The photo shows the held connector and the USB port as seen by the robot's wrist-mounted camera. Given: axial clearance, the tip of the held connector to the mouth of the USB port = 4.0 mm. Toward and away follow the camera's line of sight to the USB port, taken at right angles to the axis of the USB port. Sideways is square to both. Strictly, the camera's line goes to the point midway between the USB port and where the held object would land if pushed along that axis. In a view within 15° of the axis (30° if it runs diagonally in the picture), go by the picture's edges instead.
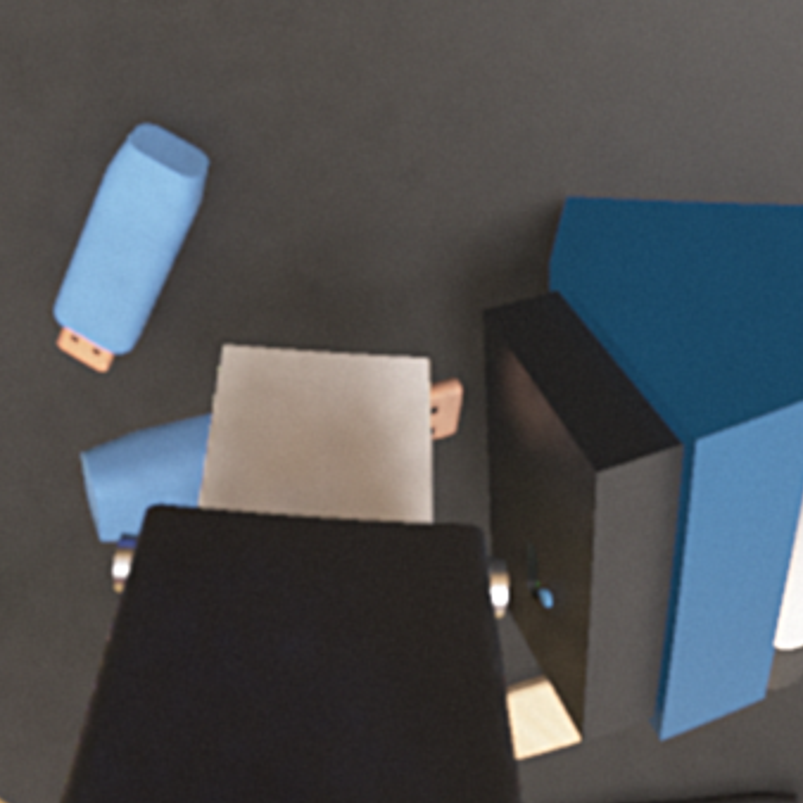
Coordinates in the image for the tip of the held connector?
[454, 405]
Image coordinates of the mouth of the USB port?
[532, 571]
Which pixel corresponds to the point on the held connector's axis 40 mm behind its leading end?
[97, 496]
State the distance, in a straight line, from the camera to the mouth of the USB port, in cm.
14.5 cm
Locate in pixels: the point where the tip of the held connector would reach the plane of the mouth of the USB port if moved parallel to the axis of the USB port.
[488, 395]
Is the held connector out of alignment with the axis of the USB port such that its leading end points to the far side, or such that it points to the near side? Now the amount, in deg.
Far side, 7 degrees
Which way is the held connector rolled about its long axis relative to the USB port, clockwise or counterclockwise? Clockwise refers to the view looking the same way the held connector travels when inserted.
Clockwise
